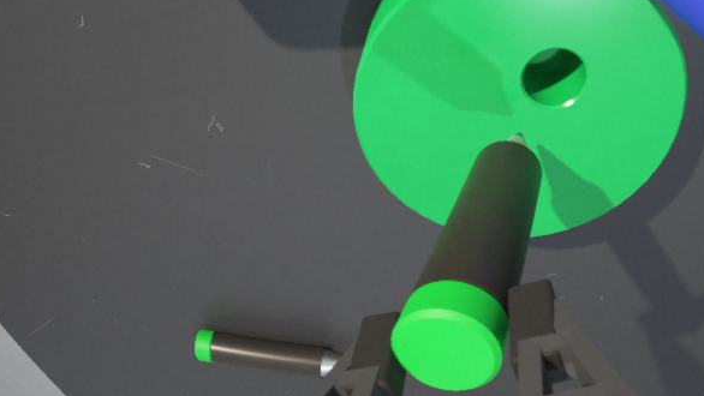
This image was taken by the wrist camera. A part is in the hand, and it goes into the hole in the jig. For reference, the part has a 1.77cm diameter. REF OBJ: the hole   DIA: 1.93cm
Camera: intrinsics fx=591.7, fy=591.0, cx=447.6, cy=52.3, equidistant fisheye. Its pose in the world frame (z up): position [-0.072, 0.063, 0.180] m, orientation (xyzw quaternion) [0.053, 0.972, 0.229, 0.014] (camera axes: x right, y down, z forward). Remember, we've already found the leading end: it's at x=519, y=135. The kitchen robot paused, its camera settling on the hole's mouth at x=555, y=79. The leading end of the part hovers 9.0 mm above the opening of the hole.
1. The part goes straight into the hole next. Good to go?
Not yet. Swing the part's back end 9° to the right and 15° away from the viewer, pivoting on its leading end. Shift the part 14.0 mm to the right and 10.3 mm toward the viewer. Then push it straight in.

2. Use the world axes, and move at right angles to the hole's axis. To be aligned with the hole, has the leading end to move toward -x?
yes

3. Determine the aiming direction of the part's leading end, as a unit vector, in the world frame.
[-0.20, 0.23, -0.95]

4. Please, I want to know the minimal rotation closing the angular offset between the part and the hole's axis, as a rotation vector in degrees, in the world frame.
[-13, -12, 0]

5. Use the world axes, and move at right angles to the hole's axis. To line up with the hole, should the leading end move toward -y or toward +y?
-y
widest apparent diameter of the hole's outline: 65 px
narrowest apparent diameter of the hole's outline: 56 px
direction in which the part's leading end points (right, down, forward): [0.23, -0.24, 0.94]
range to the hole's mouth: 17.5 cm
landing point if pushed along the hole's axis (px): x=516, y=118
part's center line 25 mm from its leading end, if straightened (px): x=528, y=190
